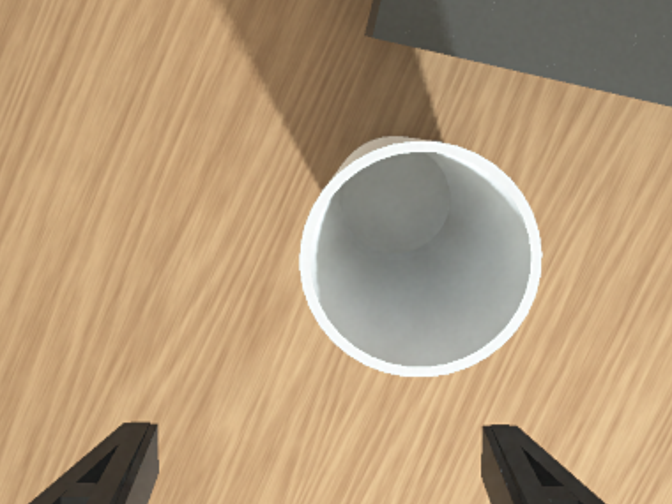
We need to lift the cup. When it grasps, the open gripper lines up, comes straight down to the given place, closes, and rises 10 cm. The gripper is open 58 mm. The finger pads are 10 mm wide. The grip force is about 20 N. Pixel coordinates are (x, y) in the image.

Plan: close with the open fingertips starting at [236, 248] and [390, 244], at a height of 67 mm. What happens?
It's held firmly, and lifts cleanly.
